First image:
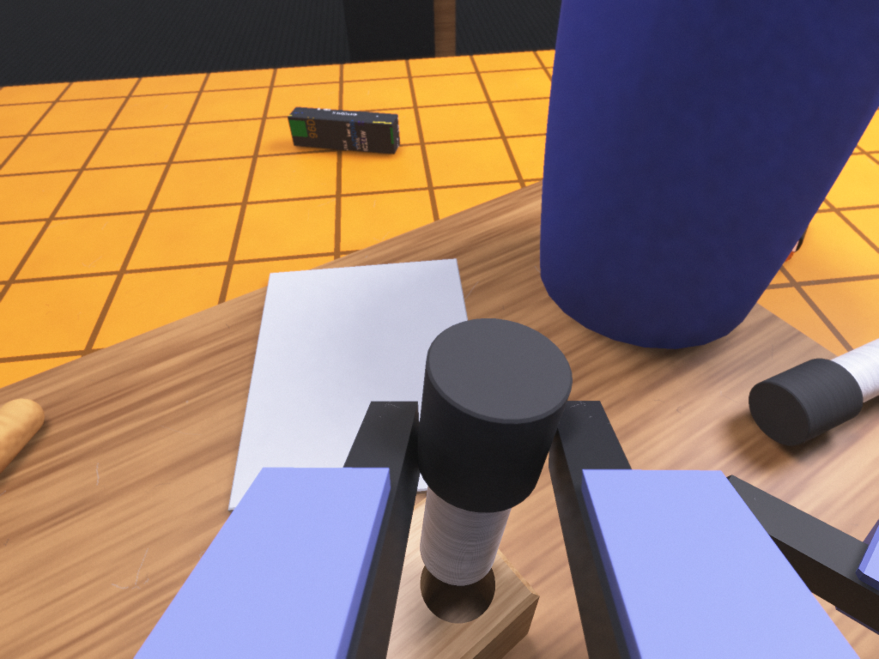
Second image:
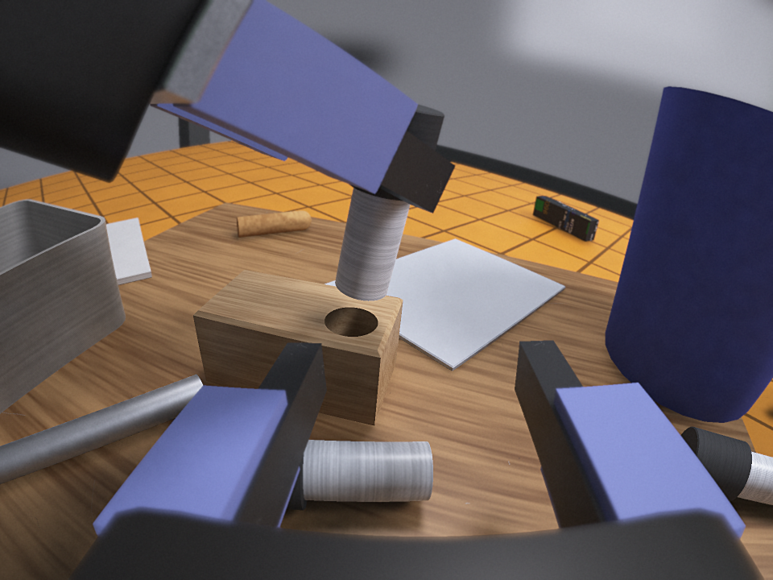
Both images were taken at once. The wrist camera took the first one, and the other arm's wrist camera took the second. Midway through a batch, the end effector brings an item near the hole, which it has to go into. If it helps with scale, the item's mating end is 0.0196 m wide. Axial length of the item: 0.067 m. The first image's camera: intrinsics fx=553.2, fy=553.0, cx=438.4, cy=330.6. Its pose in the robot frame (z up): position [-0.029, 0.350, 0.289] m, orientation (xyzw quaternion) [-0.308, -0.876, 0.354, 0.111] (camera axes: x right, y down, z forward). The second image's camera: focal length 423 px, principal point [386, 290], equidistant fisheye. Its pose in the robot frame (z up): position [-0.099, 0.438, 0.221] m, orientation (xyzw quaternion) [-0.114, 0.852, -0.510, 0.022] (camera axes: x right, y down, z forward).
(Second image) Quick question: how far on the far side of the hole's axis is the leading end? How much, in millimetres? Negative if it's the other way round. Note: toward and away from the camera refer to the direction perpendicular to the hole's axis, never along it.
2.3
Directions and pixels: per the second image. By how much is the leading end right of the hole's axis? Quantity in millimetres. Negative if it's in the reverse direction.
3.1
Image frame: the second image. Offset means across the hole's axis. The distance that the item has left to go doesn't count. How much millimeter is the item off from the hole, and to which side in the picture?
3.1 mm to the right
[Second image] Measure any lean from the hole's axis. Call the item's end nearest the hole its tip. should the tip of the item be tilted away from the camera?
no
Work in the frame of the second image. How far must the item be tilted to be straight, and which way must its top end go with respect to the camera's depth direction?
2 degrees, top end away from the camera
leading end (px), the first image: [457, 547]
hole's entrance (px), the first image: [457, 582]
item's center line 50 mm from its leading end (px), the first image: [486, 423]
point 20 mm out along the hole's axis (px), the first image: [457, 553]
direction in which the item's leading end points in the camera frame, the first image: [-0.09, 0.75, 0.66]
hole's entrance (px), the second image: [351, 321]
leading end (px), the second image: [361, 286]
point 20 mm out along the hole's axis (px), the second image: [353, 274]
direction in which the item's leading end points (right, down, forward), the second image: [-0.22, 0.84, 0.50]
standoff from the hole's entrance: 14.1 mm
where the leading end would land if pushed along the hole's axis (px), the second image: [359, 318]
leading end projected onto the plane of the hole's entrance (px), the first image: [457, 568]
